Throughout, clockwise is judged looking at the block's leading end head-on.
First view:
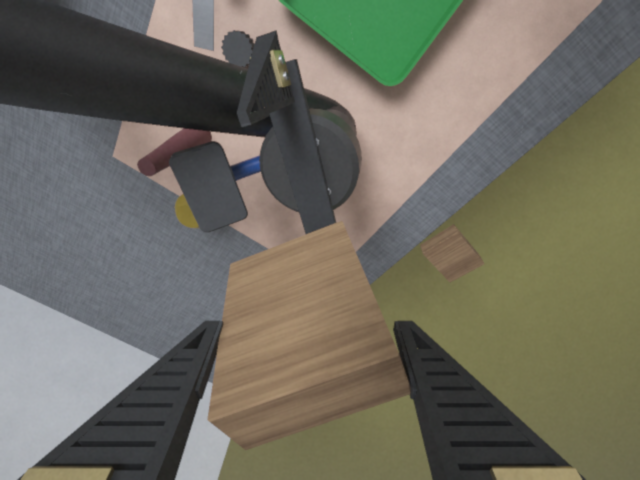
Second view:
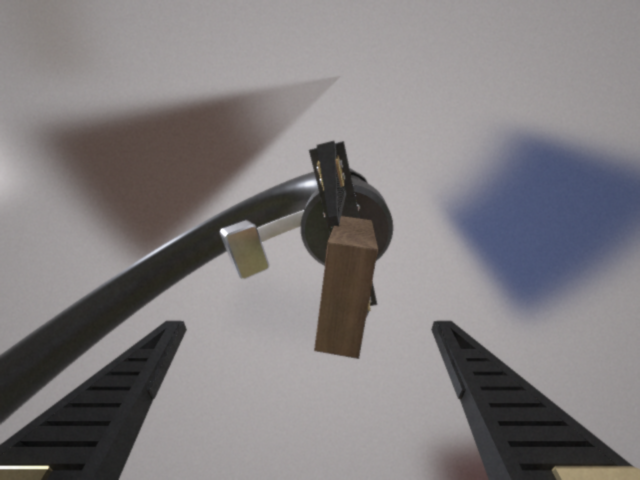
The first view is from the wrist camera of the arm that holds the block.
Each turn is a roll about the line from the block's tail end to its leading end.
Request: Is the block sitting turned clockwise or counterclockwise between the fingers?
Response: Clockwise
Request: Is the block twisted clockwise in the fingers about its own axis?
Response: Yes
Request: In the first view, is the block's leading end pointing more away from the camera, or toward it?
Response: Away
